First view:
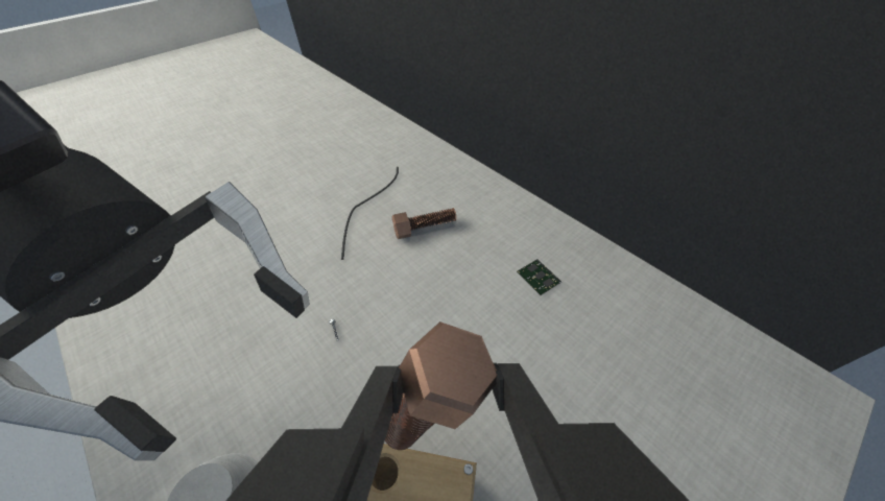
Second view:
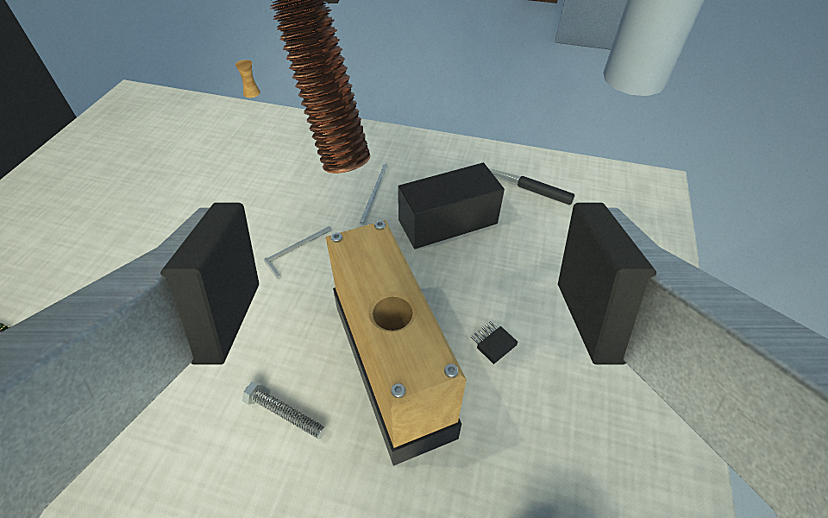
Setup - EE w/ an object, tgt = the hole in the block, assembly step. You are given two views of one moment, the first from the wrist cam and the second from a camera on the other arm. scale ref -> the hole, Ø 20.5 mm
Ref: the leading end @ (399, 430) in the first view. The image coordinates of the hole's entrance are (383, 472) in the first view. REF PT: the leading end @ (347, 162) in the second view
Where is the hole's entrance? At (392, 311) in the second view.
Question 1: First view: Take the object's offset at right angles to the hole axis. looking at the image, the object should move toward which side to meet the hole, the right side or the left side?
the left side
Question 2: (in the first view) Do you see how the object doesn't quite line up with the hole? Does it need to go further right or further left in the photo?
It needs to go further left.
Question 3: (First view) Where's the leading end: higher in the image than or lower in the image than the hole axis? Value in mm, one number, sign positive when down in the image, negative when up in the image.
-6.4
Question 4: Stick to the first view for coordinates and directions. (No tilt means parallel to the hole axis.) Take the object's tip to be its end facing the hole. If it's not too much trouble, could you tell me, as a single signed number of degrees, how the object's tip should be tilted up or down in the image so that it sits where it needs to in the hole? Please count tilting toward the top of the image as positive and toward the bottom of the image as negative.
+1.8°
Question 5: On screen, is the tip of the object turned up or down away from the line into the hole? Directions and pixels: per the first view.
down
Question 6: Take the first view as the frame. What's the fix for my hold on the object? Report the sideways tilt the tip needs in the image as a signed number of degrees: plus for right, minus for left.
19.7°
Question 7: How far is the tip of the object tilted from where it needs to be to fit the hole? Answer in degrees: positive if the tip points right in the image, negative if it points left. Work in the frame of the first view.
-19.7°
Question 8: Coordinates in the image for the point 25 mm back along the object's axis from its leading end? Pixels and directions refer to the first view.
(412, 415)
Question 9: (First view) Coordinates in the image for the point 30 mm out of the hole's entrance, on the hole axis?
(376, 464)
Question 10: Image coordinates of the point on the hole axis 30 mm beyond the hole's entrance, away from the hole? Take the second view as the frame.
(390, 275)
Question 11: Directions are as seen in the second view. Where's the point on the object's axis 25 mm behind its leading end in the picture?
(328, 100)
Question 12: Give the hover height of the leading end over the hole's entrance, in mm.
84.7 mm
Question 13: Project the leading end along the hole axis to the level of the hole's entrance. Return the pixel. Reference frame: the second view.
(362, 289)
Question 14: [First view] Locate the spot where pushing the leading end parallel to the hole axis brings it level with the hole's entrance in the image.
(412, 462)
